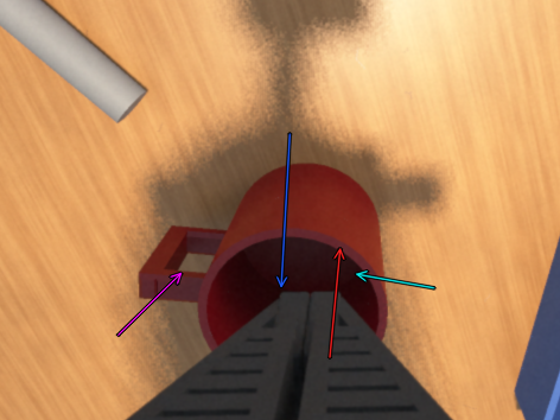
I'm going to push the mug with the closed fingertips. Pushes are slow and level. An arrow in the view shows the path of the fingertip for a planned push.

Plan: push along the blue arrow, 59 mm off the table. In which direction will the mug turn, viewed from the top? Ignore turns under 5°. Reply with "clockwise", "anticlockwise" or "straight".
straight
